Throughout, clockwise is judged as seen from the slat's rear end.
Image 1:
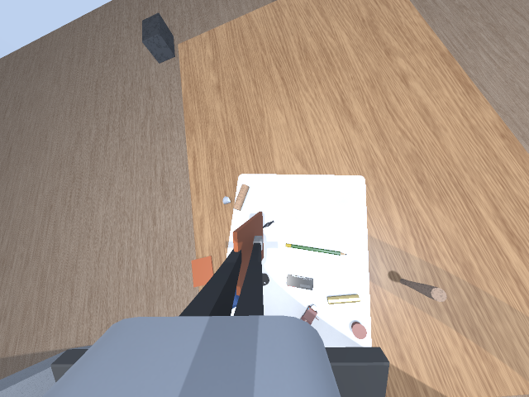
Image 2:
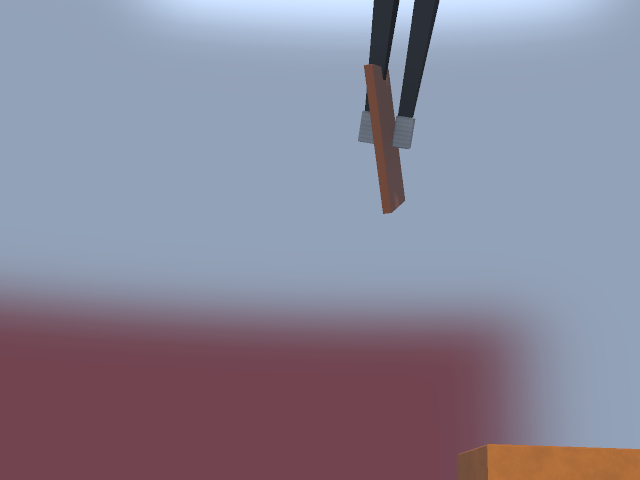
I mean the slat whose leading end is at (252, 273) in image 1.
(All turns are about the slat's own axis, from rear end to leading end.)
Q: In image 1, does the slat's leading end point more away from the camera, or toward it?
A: Away

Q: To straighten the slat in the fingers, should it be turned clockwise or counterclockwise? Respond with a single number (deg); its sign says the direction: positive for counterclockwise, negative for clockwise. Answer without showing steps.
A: 16
